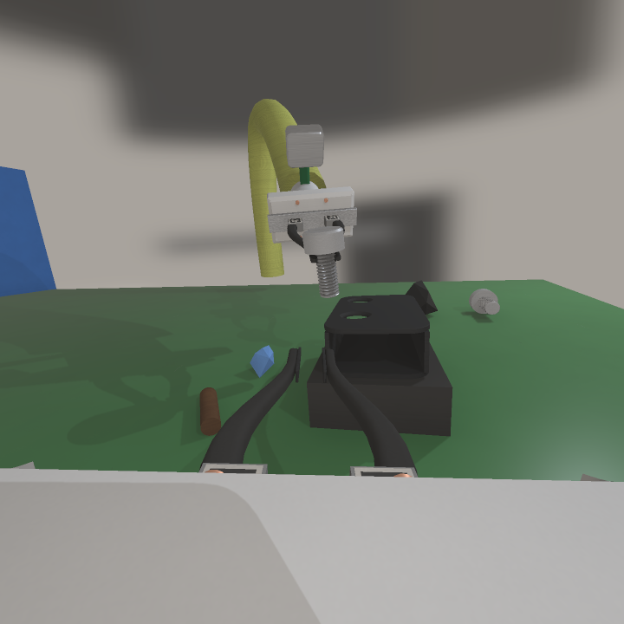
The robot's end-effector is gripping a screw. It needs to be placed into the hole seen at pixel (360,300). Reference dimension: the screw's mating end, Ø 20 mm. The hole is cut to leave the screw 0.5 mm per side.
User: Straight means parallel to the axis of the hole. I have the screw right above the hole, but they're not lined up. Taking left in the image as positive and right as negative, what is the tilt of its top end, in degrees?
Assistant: 3°
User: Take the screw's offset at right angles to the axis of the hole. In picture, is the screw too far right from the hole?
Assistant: No
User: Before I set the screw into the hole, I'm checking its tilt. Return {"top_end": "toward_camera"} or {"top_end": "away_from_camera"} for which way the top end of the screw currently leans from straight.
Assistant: {"top_end": "toward_camera"}
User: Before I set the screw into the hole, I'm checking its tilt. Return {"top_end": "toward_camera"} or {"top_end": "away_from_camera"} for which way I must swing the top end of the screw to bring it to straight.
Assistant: {"top_end": "away_from_camera"}
